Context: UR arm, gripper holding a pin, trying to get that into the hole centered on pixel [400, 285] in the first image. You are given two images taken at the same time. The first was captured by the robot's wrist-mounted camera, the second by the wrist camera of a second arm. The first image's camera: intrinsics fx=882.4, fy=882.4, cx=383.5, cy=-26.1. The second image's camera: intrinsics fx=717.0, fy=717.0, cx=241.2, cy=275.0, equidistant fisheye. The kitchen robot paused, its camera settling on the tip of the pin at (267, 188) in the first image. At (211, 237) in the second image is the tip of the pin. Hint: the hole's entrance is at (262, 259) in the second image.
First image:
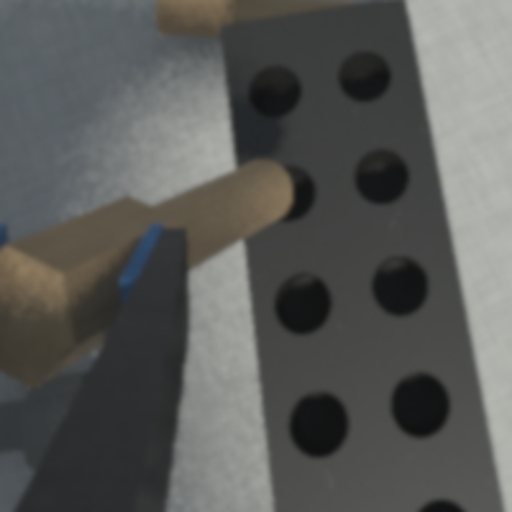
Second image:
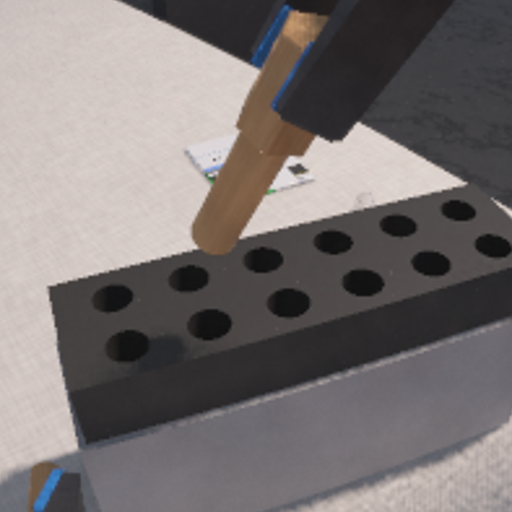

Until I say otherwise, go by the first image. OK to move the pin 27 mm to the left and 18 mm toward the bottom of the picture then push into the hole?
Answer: Not yet. That move goes the wrong way. Swing the pin's rear end 19° to the right and 20° toward the top of the picture, pivoting on its bottom. Shift the pin 27 mm to the right and 18 mm toward the bottom of the picture. Then push it straight in.
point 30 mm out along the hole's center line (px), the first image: (402, 282)
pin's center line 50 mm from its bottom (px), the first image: (112, 268)
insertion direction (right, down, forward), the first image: [0.00, 0.35, 0.94]
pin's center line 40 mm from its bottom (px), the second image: (268, 137)
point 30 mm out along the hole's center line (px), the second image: (259, 181)
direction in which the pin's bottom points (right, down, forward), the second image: [-0.34, 0.52, 0.78]
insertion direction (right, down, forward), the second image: [0.05, 0.77, 0.64]
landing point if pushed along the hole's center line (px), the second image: (219, 325)
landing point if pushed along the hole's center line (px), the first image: (283, 206)
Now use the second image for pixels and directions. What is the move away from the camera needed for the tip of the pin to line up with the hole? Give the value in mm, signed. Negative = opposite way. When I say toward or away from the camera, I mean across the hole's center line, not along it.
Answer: +29
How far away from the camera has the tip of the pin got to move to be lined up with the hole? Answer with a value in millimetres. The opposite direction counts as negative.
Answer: +29
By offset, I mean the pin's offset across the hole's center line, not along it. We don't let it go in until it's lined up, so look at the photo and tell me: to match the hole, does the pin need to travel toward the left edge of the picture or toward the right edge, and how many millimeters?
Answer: Toward the right edge, 14 mm
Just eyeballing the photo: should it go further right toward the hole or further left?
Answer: It should go further right.
